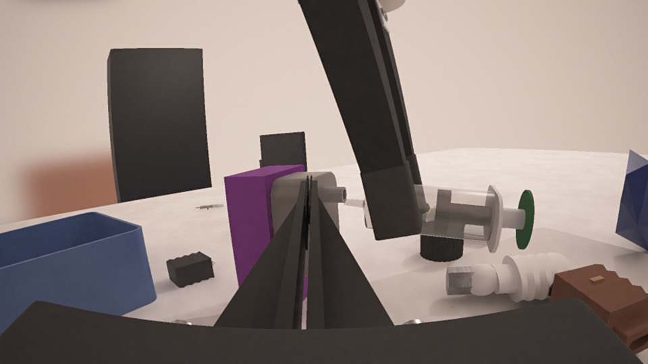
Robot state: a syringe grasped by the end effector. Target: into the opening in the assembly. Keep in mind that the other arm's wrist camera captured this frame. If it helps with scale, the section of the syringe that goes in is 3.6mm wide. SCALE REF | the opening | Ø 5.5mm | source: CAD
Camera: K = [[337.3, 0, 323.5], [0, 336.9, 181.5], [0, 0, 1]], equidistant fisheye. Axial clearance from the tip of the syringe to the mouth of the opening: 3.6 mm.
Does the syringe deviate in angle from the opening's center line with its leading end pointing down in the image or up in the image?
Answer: Up
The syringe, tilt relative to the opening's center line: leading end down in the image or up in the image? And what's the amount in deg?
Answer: 5° up
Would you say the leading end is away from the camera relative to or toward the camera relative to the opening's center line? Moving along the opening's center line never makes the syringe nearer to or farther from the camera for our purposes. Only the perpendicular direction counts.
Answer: Toward
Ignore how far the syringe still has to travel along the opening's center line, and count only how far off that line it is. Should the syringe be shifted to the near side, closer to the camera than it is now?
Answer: No
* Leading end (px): [344, 201]
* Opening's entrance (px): [344, 194]
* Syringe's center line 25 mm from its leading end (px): [398, 207]
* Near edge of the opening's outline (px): [342, 194]
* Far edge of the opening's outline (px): [346, 194]
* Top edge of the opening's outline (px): [344, 189]
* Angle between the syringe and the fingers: 106°
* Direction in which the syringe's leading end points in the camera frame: [-0.94, -0.09, 0.34]
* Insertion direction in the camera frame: [-0.93, 0.01, 0.36]
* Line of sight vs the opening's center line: 72°
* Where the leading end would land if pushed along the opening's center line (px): [337, 201]
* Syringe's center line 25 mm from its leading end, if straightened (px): [398, 202]
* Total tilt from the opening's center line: 6°
